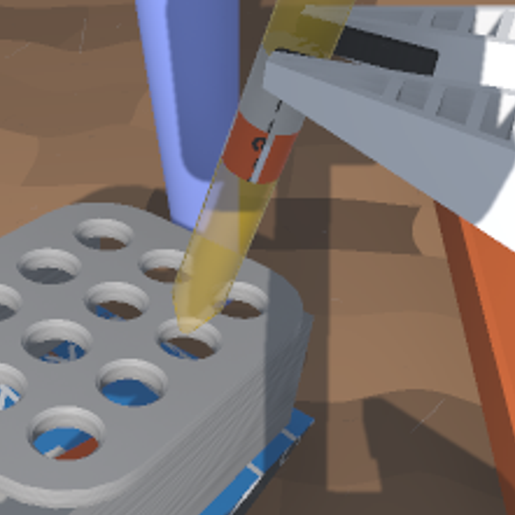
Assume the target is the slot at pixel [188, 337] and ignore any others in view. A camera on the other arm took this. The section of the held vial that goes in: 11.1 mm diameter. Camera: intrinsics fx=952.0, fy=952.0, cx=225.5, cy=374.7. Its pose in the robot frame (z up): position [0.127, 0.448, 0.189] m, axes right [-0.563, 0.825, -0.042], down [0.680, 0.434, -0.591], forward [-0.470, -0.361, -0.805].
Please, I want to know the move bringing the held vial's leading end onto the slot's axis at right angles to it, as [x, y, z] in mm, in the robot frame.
[-6.8, -3.2, -2.1]
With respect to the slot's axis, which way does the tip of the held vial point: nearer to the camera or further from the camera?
Further
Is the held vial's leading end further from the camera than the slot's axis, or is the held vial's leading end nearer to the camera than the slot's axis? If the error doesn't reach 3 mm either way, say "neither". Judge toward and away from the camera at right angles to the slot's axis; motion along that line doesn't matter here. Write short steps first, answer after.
Tip at (185, 329), slot at (188, 337)
Gap along the axis ≈ 8.1 mm
Pushed straight in, it lands at (181, 358)
Its miss has a component of 21.5 px nearer to the camera
Scale that way ≈ 2.78 px/mm
Offset = 21.5 / 2.78 = 7.7 mm
=> Nearer
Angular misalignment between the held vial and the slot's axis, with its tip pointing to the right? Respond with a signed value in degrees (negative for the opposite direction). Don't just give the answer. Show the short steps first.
Tip at (185, 329)
50 mm back along its center line: (260, 140)
If it were straight, that would be at (213, 105)
The difference has a component of 50.1 px to the right
At about 5.68 px/mm, that's 50.1 / 5.68 = 8.8 mm
Its back end leans asin(8.8 / 50) = 10° that way, so its tip points to the left
=> -10
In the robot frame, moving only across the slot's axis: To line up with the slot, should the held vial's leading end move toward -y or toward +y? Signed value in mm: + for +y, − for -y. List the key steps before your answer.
Move to the right ≈ 1.0 mm, along [-0.49, 0.86, -0.15]
Move further from the camera ≈ 7.7 mm, along [-0.82, -0.52, -0.25]
y: 1.0 × 0.86 + 7.7 × -0.52 = -3.1 mm
=> -3.1
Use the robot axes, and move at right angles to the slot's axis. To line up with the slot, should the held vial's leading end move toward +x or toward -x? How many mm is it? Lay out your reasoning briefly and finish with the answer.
Move to the right ≈ 1.0 mm, along [-0.49, 0.86, -0.15]
Move further from the camera ≈ 7.7 mm, along [-0.82, -0.52, -0.25]
x: 1.0 × -0.49 + 7.7 × -0.82 = -6.8 mm
=> -x, 6.8 mm
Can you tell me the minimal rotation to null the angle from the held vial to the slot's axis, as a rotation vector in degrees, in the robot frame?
[13, -3, 4]
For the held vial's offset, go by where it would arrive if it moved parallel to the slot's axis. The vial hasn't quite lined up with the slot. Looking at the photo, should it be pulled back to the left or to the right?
It should be pulled back to the right.
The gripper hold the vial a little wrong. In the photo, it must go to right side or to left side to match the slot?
Right side
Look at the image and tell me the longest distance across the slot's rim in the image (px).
59 px
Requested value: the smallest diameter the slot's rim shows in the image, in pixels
35 px
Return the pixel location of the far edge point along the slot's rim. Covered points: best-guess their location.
(190, 320)
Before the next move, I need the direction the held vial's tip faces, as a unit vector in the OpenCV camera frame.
[-0.29, 0.62, 0.73]
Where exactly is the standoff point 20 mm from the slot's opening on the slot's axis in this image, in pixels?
(198, 262)
